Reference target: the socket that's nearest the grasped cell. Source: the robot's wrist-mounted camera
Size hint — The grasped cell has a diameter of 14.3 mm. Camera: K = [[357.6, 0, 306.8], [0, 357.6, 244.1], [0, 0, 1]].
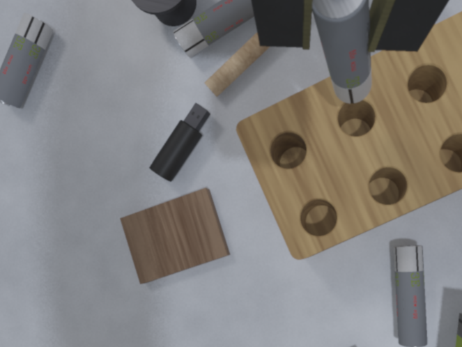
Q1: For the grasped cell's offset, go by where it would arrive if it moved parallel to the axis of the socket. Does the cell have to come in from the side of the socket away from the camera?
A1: Yes

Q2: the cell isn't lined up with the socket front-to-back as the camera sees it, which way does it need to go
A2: forward, toward the camera

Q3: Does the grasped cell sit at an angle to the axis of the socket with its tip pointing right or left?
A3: Right

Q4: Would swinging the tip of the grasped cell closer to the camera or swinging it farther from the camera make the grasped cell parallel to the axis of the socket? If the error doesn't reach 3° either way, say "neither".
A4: neither

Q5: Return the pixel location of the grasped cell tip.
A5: x=352, y=85

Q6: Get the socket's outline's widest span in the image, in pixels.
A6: 38

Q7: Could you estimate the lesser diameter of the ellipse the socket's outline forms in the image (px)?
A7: 37

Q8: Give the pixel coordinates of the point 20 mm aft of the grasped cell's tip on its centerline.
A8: x=348, y=57

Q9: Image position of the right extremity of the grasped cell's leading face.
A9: x=371, y=84

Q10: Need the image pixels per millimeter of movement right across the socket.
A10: 2.3

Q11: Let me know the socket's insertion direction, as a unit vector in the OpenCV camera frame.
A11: [0.10, 0.01, 0.99]

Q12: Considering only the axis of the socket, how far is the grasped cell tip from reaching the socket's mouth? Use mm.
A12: 24.6 mm

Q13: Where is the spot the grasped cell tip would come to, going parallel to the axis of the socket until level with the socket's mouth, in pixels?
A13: x=351, y=109
